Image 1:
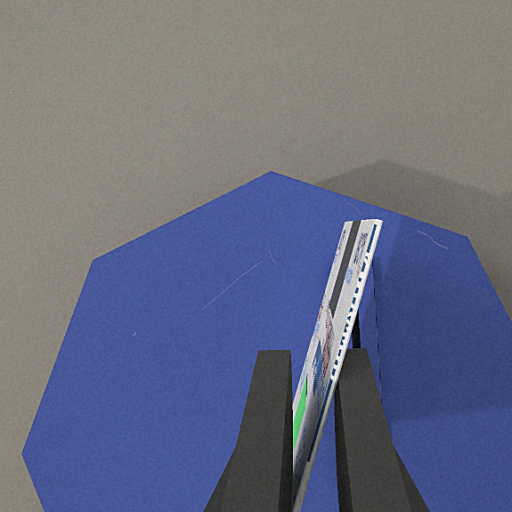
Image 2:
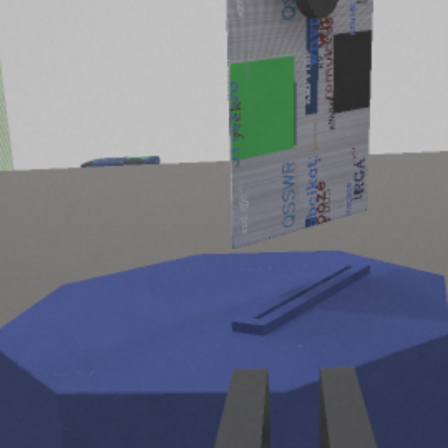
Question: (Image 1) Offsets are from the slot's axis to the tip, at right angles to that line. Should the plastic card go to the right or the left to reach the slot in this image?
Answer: The right

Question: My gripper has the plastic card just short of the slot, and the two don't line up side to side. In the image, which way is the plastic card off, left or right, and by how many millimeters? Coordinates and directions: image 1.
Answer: Left, 9 mm

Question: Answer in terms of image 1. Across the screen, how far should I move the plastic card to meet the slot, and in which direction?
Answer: 9 mm to the right

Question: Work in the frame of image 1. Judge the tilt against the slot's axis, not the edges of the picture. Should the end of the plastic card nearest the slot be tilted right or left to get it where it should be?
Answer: right

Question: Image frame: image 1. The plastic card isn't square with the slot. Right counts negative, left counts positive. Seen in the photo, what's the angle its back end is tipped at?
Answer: -8°

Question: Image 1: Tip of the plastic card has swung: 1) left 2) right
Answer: 1

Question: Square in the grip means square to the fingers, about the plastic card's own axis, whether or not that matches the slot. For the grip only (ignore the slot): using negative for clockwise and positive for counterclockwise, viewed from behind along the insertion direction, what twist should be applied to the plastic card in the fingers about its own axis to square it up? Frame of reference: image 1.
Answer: 17°

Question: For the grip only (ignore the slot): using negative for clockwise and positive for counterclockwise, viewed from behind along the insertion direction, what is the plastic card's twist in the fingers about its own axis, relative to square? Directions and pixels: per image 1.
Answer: -17°

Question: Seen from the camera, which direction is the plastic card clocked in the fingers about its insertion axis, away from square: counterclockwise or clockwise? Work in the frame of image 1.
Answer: clockwise

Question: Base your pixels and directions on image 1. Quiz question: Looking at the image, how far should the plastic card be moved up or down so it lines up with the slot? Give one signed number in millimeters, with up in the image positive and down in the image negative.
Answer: -14 mm

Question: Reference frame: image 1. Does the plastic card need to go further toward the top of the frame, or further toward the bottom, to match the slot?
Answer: Further toward the bottom

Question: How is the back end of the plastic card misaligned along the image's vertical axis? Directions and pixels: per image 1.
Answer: Tilted down

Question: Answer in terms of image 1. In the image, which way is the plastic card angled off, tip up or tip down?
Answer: Tip up

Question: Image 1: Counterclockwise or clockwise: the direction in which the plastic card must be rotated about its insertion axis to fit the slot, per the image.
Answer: counterclockwise
